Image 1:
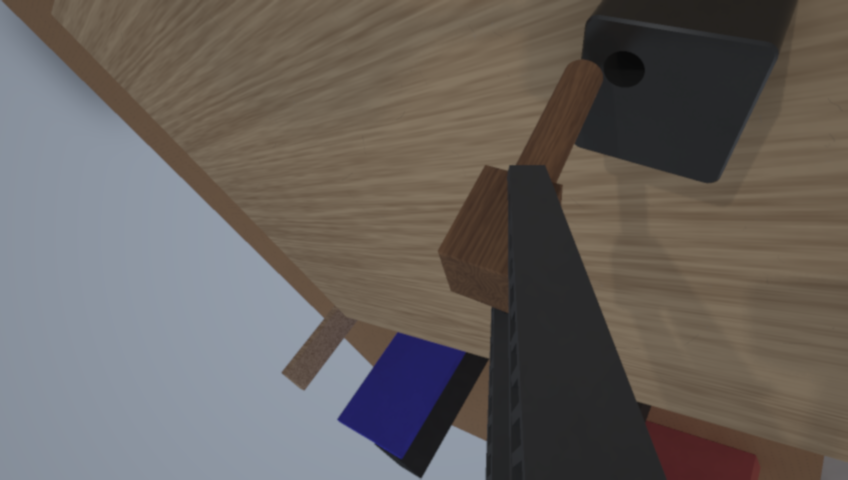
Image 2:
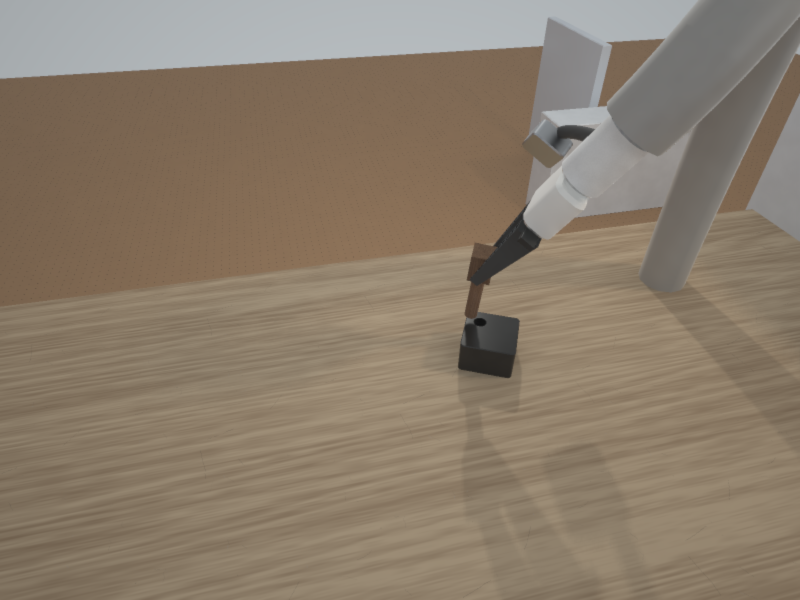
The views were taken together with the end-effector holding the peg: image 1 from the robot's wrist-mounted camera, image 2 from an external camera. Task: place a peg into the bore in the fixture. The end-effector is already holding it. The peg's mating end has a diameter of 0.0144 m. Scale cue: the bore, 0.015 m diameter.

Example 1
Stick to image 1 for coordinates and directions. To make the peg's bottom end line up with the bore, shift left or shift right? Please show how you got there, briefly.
Leading end at (583, 76), bore at (623, 69)
Gap along the axis ≈ 9.1 mm
Pushed straight in, it lands at (592, 62)
Its miss has a component of 30.0 px left
Scale that way ≈ 2.71 px/mm
Offset = 30.0 / 2.71 = 11.1 mm
Answer: right
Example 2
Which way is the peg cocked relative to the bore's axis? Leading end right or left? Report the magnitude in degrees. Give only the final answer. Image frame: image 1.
left, 6°
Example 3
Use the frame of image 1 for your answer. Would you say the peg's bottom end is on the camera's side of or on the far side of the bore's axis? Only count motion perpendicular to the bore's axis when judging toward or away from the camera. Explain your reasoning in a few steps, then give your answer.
Image 1: leading end at (583, 76), bore at (623, 69)
Image 2: leading end at (470, 314), bore at (480, 322)
Let g be the gap along the axis, d the offset away from image 1's camera, and s the offset to the right in image 1
s ≈ -11.1 mm
In image 1 it looks 8.0 mm out along the axis: 0.58 g + 0.81 d + 0.04 s = 8.0
In image 2 it looks 7.4 mm out along the axis: 0.75 g - 0.61 d - 0.26 s = 7.4
Solving: g = 9.2 mm, d = 3.9 mm
Answer: far side
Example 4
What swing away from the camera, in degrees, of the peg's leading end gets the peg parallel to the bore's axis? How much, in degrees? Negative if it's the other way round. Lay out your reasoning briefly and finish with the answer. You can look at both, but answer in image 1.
If it were straight, the peg would be seen about 38° from end-on
It's seen about 41° from end-on
Its rear end leans 41 - 38 = 3° away from the camera, so its leading end points towards the camera
Answer: 3
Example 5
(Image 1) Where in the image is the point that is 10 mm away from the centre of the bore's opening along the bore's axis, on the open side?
(614, 85)
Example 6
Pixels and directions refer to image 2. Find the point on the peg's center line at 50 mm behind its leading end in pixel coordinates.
(477, 282)
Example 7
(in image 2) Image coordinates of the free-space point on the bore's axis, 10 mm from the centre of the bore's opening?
(480, 315)
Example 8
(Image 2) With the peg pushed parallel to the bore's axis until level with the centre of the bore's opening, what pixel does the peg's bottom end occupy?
(469, 320)
